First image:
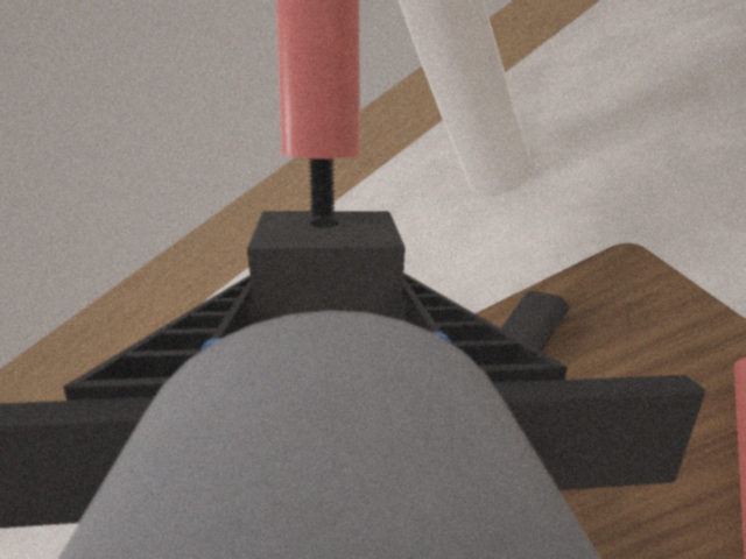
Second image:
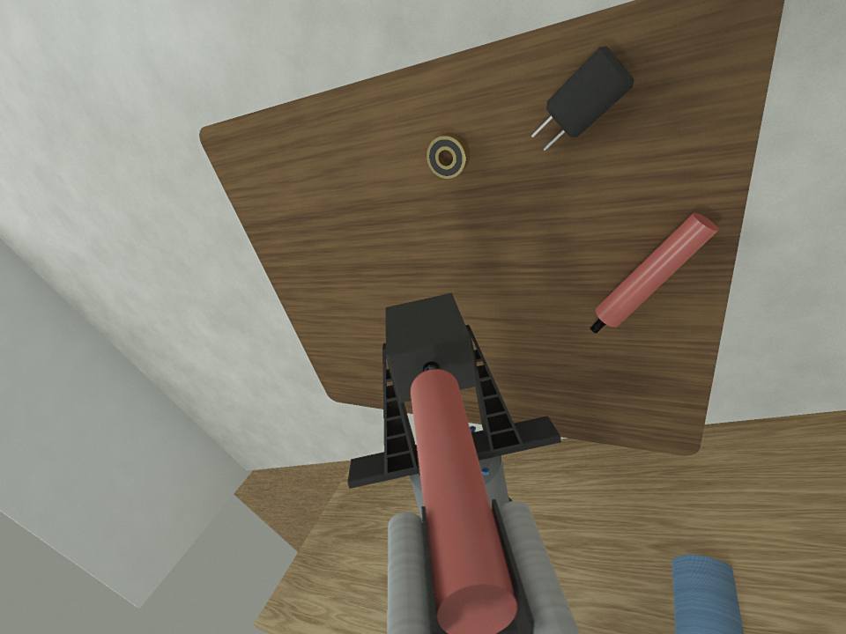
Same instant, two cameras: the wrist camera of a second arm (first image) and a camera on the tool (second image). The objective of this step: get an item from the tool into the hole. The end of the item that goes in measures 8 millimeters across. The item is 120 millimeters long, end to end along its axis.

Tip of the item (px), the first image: [322, 215]
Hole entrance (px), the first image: [324, 223]
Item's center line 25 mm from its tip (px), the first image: [320, 131]
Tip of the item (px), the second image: [431, 372]
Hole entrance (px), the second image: [431, 368]
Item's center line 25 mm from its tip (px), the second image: [436, 397]
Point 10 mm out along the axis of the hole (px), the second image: [433, 379]
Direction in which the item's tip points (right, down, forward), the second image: [-0.07, -0.35, 0.93]
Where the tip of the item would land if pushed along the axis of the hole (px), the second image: [430, 369]
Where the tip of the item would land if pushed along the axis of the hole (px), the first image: [322, 223]
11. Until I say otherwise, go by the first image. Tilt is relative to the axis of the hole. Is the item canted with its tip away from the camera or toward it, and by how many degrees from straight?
Tip toward the camera, 5°
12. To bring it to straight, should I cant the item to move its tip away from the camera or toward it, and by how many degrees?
Tip away from the camera, 5°
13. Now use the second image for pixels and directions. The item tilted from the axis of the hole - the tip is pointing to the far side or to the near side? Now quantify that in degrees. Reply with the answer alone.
5° to the far side
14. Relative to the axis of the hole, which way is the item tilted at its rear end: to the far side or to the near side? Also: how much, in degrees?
5° to the near side
